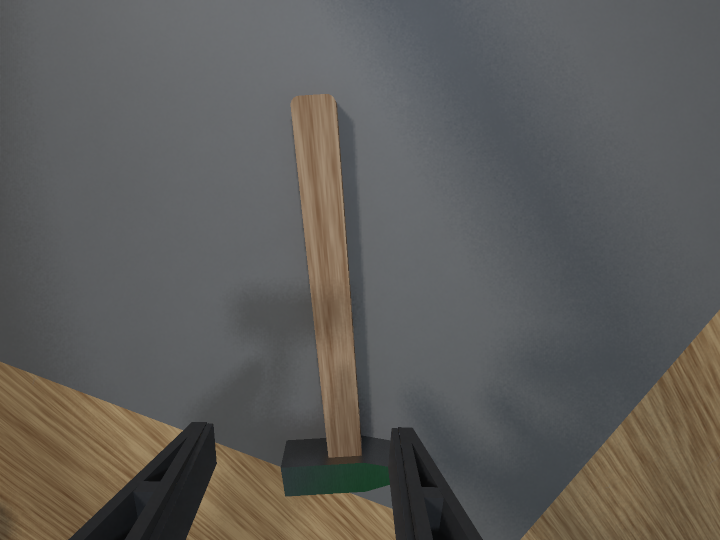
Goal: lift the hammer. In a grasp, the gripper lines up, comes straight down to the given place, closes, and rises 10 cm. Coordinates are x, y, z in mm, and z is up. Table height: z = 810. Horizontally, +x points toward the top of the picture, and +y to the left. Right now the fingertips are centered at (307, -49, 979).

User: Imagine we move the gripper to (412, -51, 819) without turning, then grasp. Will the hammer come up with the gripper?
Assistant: No.
